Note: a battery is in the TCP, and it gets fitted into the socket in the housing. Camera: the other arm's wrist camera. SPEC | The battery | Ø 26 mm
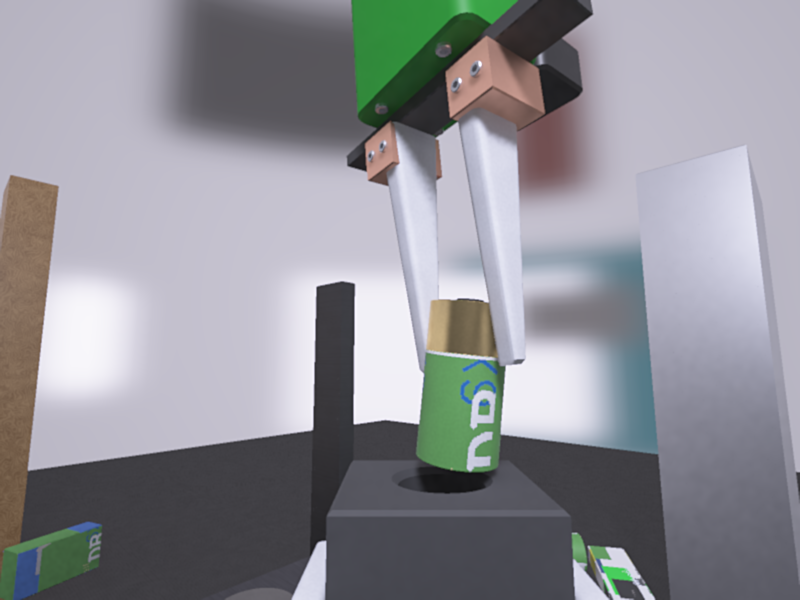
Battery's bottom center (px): (456, 458)
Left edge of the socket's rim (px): (398, 477)
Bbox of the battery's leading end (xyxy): [416, 447, 497, 473]
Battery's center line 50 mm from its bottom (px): (470, 303)
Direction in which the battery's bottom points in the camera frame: [-0.10, 0.99, -0.06]
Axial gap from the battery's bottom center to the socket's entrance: 4 mm
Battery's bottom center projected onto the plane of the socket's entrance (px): (456, 472)
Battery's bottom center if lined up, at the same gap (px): (441, 463)

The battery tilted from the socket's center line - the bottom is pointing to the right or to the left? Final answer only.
Left

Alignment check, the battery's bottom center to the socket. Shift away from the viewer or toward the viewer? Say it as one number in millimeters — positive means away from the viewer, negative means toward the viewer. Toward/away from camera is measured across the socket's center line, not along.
-7

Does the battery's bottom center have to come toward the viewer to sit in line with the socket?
Yes

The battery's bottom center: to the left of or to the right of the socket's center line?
Right

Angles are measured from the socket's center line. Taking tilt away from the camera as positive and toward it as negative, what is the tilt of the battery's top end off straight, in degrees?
-4°

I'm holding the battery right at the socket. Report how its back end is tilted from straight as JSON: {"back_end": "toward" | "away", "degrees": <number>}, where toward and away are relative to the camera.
{"back_end": "toward", "degrees": 4}
